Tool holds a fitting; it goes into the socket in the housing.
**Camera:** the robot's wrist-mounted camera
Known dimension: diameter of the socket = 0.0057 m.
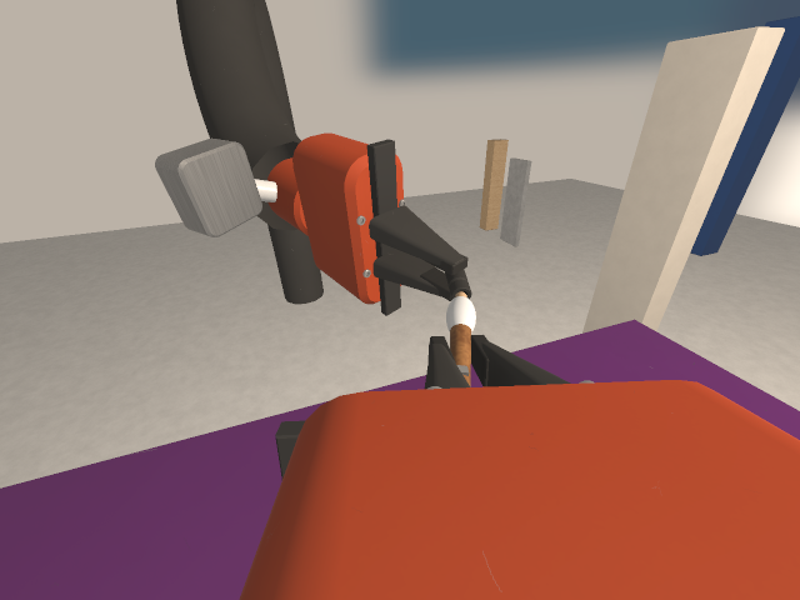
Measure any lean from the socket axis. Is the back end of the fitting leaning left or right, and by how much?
Left, 10°
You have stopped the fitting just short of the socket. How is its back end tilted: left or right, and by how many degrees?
Left, 10°
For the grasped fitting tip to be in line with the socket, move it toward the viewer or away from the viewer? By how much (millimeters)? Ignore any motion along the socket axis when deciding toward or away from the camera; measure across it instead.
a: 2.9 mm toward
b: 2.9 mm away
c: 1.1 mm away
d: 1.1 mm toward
b
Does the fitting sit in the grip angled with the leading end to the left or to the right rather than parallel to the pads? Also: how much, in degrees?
Right, 10 degrees
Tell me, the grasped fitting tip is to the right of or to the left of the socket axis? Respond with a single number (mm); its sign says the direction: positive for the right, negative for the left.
-0.2
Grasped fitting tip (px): [461, 296]
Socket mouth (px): [461, 295]
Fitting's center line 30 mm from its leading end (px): [460, 347]
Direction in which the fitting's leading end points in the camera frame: [0.14, -0.68, 0.72]
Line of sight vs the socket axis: 42 degrees
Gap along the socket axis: 3.1 mm
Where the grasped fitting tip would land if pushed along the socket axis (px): [459, 291]
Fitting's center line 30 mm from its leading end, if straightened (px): [475, 346]
